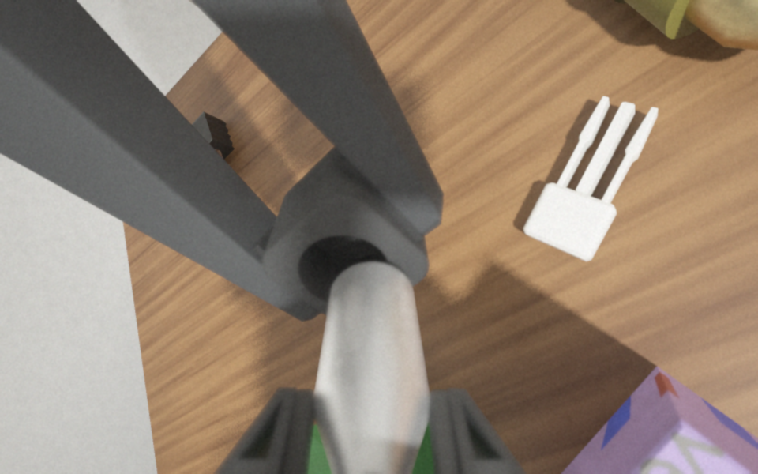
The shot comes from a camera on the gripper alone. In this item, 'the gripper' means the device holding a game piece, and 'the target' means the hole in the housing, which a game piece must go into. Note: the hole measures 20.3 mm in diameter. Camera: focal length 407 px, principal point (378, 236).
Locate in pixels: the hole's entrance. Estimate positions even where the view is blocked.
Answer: (344, 272)

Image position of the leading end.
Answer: (372, 297)

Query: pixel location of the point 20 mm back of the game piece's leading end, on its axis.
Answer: (372, 364)

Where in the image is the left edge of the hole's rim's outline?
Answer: (297, 270)

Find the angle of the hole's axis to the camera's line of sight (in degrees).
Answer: 41.8

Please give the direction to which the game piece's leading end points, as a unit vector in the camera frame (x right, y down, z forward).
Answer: [-0.01, -0.45, 0.89]

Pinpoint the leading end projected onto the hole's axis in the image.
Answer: (342, 285)

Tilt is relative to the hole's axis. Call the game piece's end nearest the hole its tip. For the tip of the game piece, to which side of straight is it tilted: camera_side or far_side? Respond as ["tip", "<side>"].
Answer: ["tip", "far_side"]

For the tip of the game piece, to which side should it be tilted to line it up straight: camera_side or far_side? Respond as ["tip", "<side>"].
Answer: ["tip", "camera_side"]

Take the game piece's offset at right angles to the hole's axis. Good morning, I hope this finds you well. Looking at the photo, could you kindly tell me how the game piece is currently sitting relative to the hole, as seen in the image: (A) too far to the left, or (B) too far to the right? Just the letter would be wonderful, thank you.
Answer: B

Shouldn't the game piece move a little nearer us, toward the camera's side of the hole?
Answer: Yes

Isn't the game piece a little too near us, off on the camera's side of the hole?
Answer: No
